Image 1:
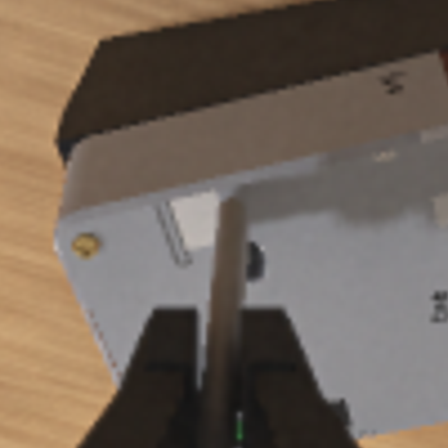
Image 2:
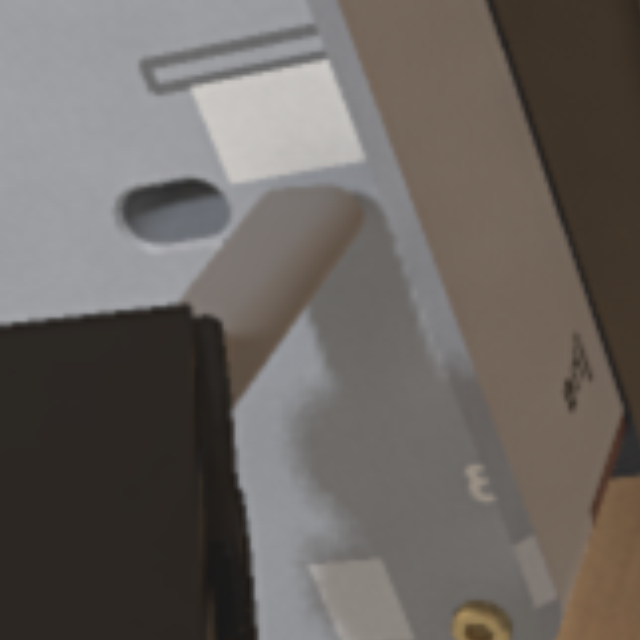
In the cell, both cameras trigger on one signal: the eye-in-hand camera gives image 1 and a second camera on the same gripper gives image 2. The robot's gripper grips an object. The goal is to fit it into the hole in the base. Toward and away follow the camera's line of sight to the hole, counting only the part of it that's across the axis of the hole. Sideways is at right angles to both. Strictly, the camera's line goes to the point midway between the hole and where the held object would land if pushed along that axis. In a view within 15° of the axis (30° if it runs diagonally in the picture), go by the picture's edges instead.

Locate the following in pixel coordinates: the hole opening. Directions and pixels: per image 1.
(249, 262)
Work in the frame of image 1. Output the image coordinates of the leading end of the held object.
(234, 216)
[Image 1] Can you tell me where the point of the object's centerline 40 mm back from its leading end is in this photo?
(218, 421)
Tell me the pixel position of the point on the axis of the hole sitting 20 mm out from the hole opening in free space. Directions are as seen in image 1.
(252, 346)
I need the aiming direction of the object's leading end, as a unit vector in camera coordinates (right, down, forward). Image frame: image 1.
[0.06, -0.65, 0.76]
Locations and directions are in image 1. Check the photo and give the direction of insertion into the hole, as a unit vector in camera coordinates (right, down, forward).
[0.00, -0.59, 0.81]
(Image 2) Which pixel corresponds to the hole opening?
(173, 215)
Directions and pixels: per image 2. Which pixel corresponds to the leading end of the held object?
(310, 213)
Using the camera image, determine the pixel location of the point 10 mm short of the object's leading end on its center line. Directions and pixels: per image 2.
(249, 295)
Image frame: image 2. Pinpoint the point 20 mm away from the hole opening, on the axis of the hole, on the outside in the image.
(65, 398)
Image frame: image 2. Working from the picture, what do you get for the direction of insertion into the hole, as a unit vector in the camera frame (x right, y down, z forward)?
[0.35, -0.63, 0.69]
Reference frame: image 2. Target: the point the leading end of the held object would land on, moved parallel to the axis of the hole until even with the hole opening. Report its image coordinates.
(320, 195)
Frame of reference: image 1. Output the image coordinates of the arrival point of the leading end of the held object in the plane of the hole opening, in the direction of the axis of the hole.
(234, 208)
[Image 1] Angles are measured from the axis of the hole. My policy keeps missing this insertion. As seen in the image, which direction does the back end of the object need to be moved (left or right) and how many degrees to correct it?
Right, 3.5 degrees
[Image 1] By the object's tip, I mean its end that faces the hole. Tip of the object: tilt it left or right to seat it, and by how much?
Left by 3.5°
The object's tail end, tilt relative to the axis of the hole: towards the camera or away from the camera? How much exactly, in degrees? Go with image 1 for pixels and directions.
away, 4.4°
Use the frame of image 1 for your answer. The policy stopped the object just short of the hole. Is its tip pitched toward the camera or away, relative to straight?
Its tip is pitched toward the camera.
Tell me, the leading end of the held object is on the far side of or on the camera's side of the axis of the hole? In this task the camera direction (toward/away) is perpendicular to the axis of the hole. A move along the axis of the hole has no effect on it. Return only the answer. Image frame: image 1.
camera's side
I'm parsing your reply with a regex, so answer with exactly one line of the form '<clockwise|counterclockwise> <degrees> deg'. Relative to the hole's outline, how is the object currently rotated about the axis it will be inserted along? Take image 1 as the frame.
clockwise 3.9 deg
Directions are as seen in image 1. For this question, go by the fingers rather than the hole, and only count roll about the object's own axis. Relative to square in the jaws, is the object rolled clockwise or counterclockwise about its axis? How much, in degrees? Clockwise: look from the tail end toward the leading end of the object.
counterclockwise, 11.7°
